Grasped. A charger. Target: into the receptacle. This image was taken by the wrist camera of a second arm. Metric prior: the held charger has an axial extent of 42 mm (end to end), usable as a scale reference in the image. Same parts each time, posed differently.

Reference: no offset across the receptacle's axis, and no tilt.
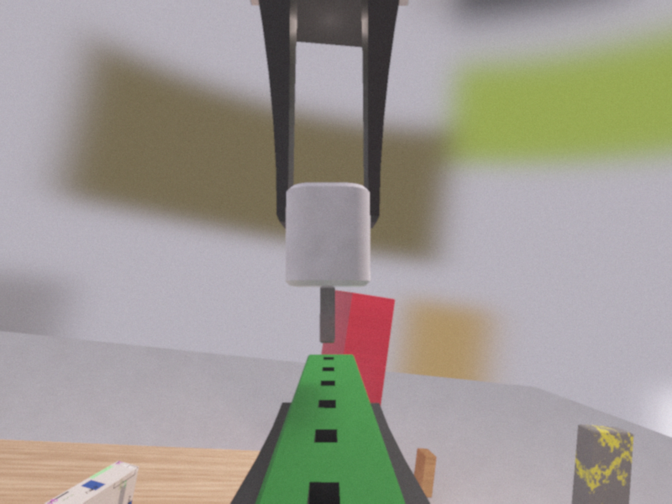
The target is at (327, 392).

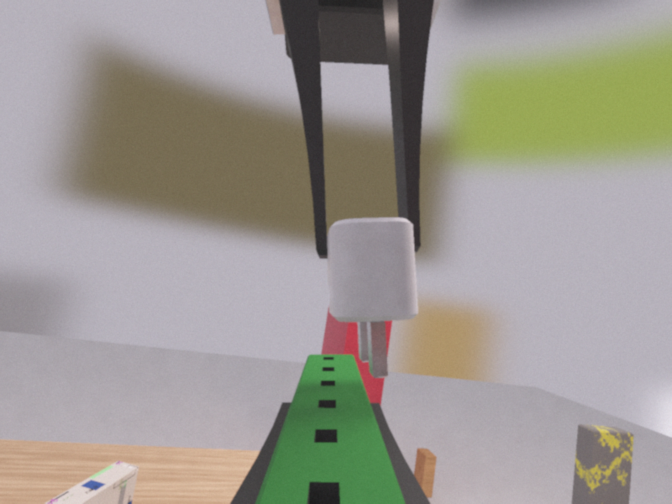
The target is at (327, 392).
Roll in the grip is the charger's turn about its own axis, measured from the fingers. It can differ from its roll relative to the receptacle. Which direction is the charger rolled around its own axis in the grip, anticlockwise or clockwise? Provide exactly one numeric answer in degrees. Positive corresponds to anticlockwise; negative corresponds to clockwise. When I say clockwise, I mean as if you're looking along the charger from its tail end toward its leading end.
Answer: 3.1

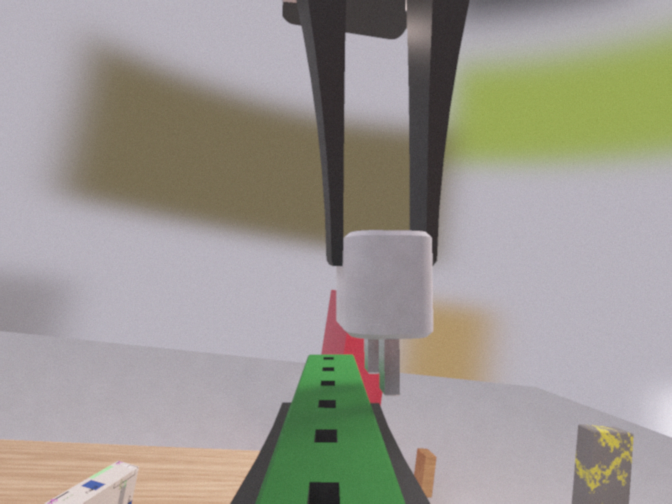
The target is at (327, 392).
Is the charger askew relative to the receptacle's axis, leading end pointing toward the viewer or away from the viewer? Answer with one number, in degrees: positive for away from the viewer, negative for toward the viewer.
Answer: 2.3
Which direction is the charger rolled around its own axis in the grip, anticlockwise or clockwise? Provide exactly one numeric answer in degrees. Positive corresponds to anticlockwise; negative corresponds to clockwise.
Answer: -1.4
